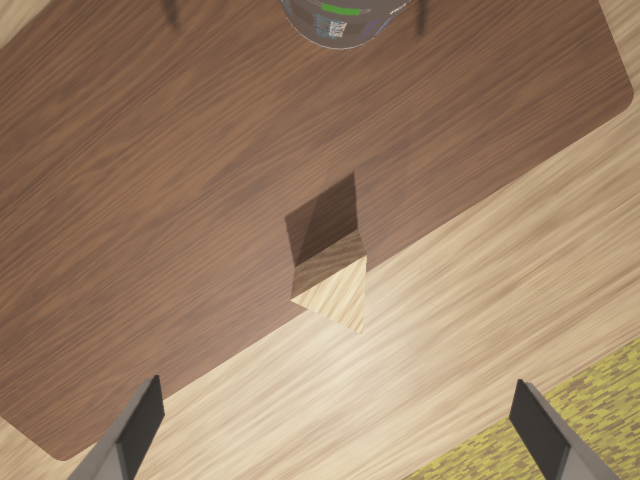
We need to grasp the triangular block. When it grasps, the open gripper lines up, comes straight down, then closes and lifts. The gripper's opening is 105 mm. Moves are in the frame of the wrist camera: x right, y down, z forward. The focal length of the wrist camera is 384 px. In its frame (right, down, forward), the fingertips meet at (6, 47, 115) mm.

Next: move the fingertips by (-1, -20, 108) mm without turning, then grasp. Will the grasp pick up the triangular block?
Yes.
